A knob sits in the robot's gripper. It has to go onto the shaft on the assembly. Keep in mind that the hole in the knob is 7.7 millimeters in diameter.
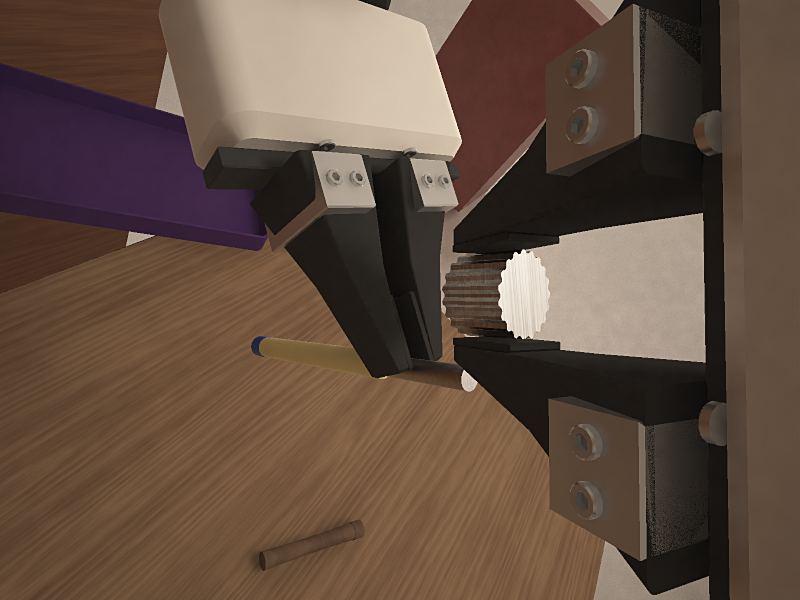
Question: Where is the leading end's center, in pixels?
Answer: (470, 294)

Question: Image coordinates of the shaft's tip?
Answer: (469, 378)

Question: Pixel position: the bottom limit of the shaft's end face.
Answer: (469, 391)

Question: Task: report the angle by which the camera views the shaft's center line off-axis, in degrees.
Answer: 50°

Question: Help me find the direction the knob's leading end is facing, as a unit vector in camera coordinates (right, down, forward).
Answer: [-0.66, -0.01, 0.75]

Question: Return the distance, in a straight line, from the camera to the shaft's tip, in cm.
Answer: 13.5 cm

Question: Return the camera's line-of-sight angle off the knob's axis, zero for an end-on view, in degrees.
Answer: 50°

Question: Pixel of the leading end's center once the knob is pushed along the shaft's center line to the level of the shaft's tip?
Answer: (466, 295)

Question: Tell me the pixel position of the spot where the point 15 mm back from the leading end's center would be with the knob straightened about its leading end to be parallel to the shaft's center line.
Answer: (514, 293)

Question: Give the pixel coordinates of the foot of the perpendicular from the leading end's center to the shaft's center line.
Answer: (473, 379)

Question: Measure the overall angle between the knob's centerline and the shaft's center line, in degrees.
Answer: 1°
